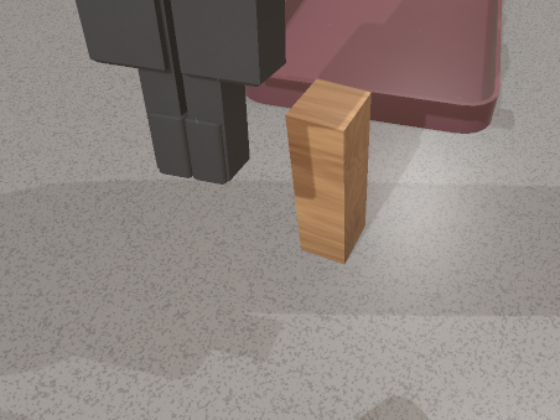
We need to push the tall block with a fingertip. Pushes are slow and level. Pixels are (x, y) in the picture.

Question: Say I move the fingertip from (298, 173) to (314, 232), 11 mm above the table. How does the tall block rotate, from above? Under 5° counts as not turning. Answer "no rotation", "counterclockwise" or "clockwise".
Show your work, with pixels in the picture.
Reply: In the picture, it goes mostly down.
The center of mass is at (332, 180). Projected to the push's height, it's at (333, 223).
The push's line passes left of the center of mass.
Pushing down, left of the center of mass, turns it counterclockwise.
Answer: counterclockwise
